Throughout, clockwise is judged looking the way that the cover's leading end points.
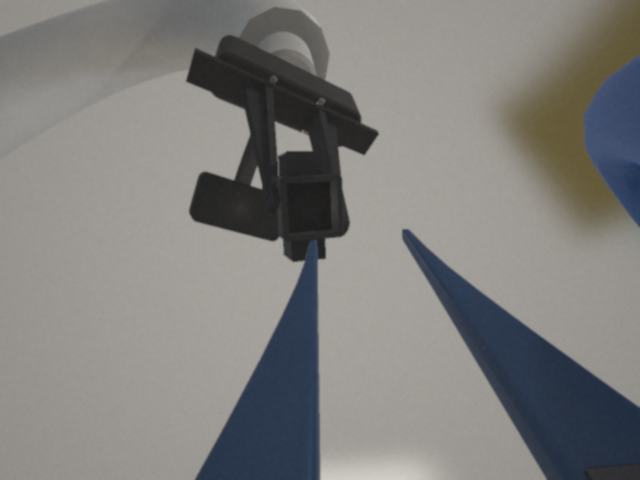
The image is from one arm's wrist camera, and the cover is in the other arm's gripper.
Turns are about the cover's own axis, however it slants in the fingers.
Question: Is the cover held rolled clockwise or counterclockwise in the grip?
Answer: clockwise
